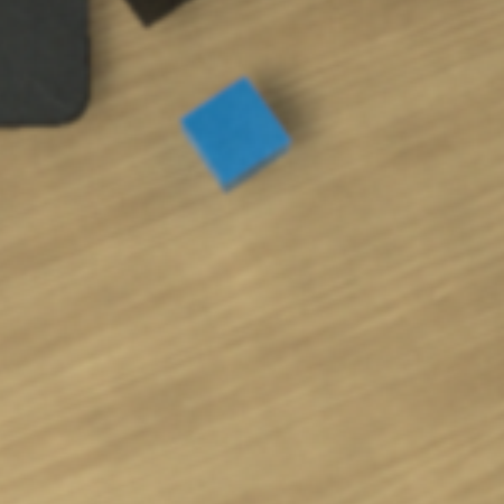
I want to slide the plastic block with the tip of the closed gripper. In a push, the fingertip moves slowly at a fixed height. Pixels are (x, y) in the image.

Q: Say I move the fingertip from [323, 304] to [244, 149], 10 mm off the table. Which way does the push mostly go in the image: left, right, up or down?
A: up

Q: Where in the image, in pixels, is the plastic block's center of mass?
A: [235, 135]

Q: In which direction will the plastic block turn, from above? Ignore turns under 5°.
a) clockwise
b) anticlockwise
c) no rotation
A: c
